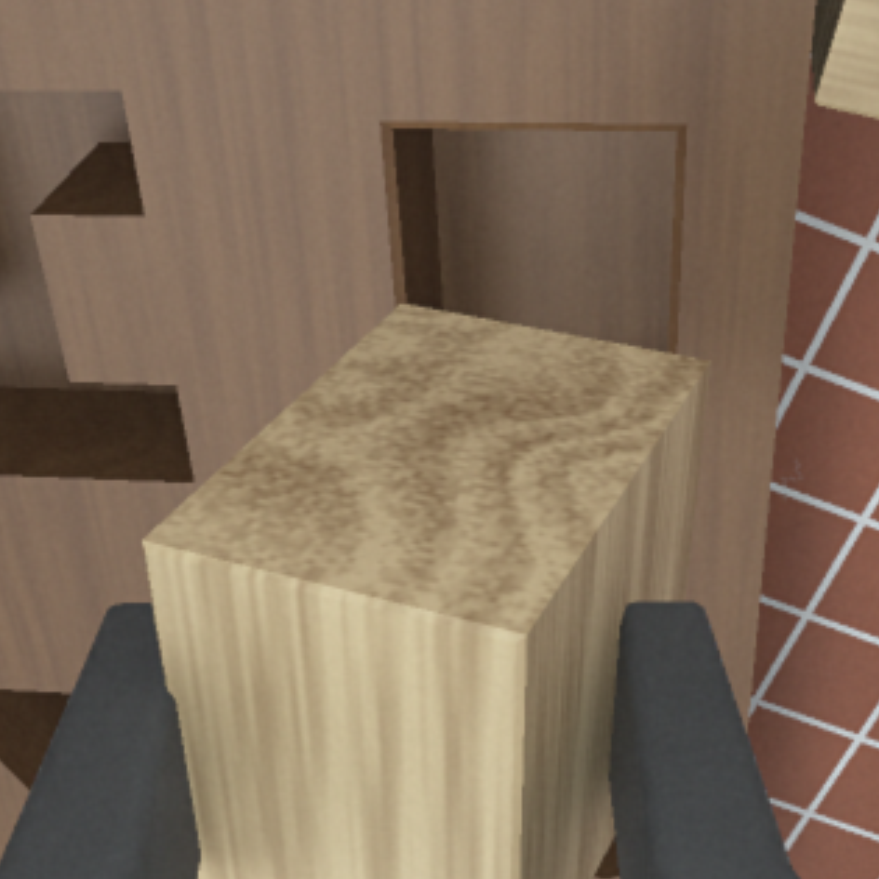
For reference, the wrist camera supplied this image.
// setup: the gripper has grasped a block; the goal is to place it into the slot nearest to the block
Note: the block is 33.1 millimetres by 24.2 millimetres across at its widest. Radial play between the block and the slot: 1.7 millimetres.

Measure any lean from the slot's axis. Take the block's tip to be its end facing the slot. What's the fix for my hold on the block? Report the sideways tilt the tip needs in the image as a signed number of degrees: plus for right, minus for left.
-14.5°
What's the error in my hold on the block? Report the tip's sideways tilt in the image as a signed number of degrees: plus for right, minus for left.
14.5°
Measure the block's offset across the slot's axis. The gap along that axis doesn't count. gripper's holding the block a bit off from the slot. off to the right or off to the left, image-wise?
to the right
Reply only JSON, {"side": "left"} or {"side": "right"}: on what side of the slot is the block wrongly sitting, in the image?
{"side": "right"}
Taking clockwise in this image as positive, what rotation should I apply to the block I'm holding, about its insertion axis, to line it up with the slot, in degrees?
-2.5°
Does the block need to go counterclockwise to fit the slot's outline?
Yes
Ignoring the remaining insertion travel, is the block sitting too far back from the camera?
No.
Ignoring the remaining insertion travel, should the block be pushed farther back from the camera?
Yes.
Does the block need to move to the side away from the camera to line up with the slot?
Yes
